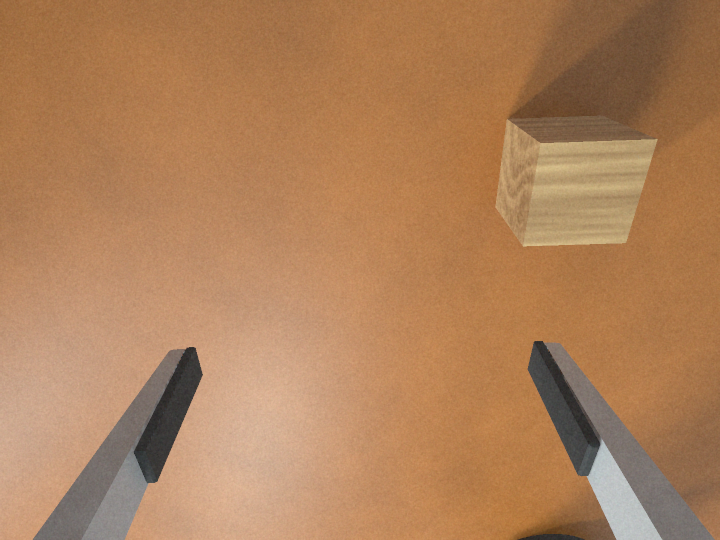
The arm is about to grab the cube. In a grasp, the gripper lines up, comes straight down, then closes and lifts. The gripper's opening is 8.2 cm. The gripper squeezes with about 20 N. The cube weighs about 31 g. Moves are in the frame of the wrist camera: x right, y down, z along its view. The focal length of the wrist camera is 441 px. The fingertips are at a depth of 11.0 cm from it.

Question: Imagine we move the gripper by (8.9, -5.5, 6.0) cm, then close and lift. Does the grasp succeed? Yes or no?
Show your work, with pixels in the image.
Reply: Open fingertips: (486, 185) and (700, 180)
Their height above the table: 1.6 cm
Way in: clear.
The fingers overlap it by 2.1 cm from their tips.
Width at the pads: 3.6 cm
Once gripped, the pads press on it head-on.
Weight: about 31 g
Center of mass: (563, 178), 0.3 cm horizontally from the middle of where it's gripped
The pads can hold that.
Answer: Yes

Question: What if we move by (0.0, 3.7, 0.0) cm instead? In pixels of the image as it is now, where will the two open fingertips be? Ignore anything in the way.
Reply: (199, 509) and (529, 504)

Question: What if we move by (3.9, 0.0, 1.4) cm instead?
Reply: (356, 350) and (649, 344)

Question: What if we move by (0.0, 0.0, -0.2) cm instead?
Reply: (196, 362) and (533, 356)
